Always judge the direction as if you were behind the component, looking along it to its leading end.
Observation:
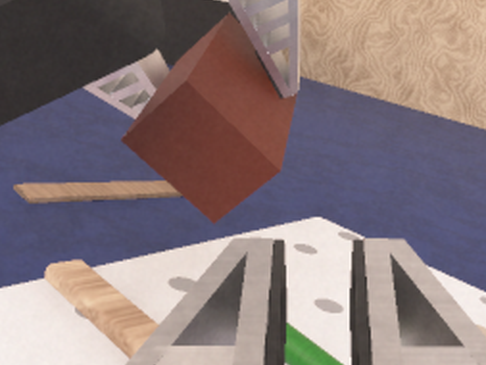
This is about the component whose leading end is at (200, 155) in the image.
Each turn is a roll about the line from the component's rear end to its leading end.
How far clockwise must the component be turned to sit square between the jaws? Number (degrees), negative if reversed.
-17
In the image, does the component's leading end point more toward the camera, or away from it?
Toward
